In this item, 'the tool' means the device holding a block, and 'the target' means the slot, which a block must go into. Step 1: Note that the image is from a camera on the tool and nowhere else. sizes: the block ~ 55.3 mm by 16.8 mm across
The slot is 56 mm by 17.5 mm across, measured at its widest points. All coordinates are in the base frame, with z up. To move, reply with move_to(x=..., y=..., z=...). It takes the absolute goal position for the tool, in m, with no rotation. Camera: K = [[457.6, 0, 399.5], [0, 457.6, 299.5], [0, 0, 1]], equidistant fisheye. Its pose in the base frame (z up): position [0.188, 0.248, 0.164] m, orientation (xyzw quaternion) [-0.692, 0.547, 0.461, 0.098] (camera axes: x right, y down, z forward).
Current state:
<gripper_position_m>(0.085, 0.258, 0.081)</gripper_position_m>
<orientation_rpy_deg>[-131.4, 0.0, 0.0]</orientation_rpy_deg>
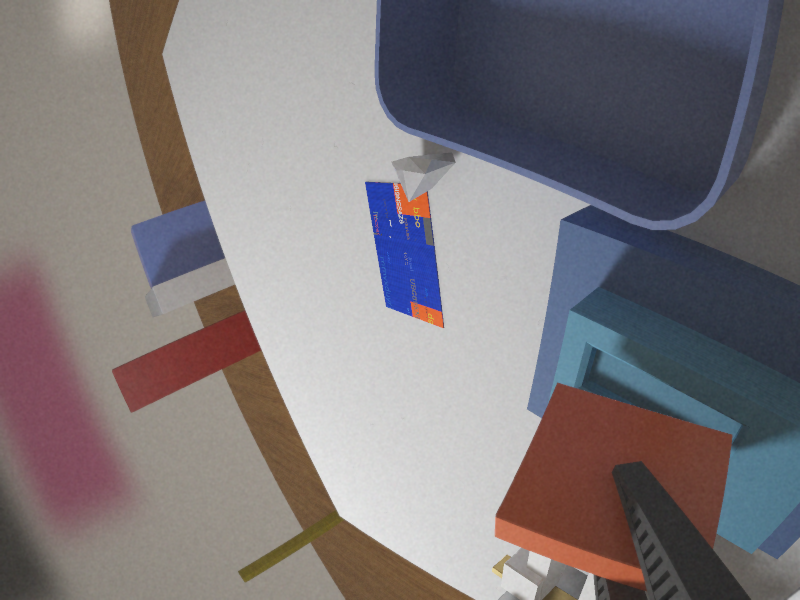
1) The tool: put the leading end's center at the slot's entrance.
move_to(x=0.084, y=0.257, z=0.070)
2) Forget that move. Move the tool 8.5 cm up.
move_to(x=0.085, y=0.258, z=0.166)
